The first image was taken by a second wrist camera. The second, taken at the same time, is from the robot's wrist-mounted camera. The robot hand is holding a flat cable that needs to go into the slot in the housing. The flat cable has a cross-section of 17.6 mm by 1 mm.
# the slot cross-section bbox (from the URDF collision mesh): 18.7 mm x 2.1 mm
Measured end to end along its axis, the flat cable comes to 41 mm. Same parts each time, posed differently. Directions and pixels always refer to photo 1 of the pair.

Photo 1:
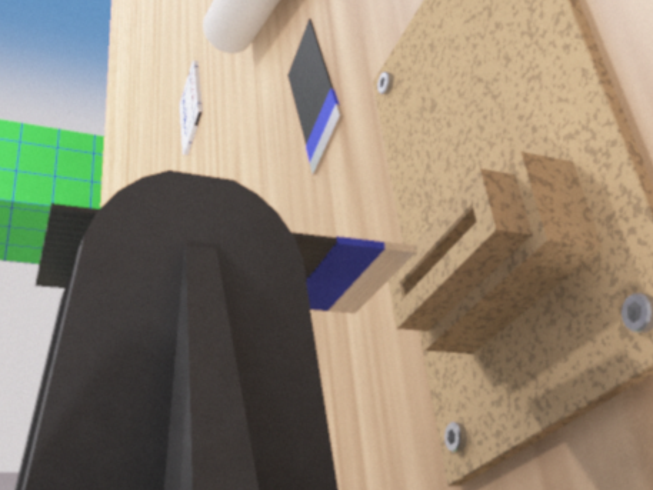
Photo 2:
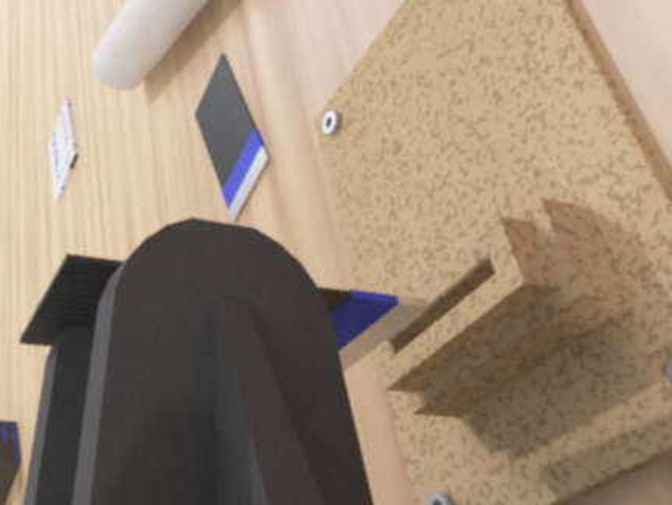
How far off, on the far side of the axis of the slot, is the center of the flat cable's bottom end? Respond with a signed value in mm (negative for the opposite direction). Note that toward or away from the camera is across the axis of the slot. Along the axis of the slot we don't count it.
2.0
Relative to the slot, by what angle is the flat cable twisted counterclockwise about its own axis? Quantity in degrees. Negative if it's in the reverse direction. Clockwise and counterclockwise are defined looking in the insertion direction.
-3
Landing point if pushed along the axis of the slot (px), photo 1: (423, 286)
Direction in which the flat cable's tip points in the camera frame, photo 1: [0.92, 0.11, 0.39]

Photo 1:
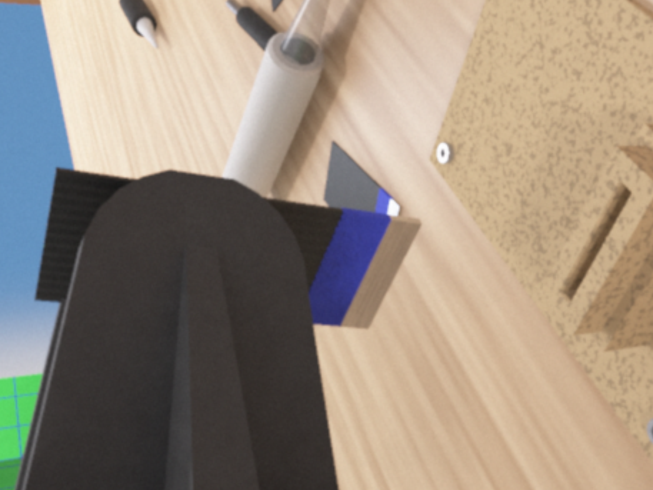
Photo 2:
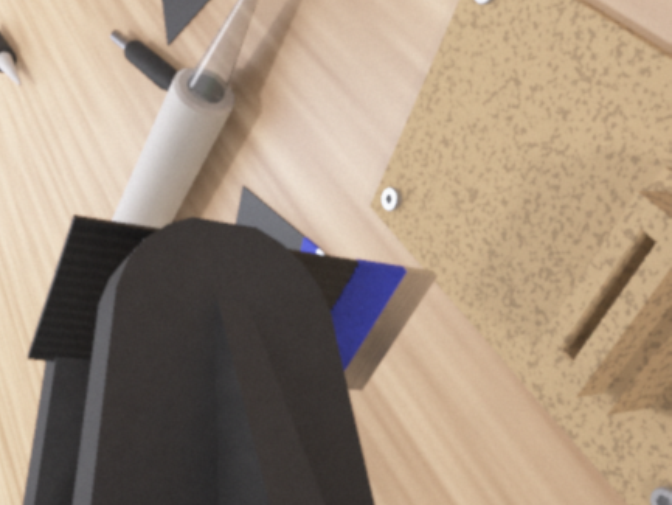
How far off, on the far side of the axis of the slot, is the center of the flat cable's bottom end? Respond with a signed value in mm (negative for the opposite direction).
5.6
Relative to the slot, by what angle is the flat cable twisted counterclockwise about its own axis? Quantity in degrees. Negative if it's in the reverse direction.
0
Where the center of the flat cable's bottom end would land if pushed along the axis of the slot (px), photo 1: (566, 261)
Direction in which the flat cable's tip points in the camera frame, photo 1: [0.91, 0.11, 0.39]
